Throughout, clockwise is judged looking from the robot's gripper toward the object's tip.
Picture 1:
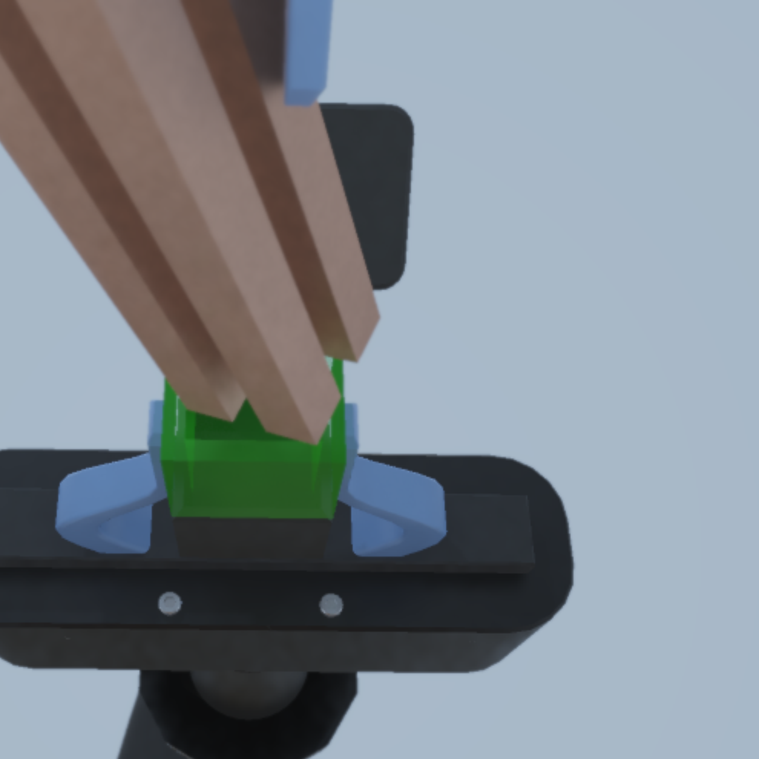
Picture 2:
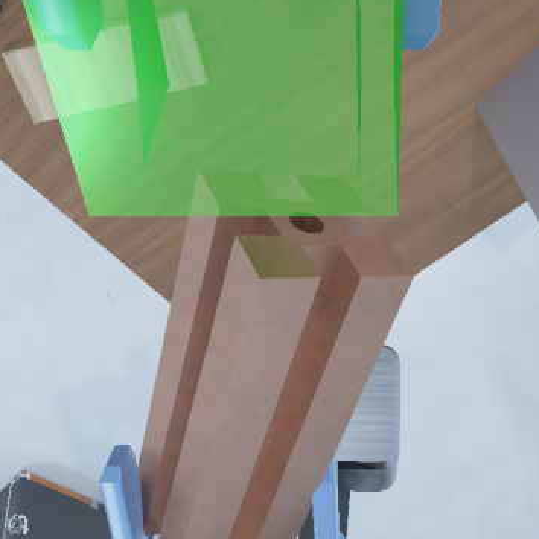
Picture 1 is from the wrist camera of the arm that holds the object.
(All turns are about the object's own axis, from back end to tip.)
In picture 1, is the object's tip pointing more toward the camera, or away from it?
Away
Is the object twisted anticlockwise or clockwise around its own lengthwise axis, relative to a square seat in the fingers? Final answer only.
Clockwise
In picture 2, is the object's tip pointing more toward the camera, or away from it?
Toward
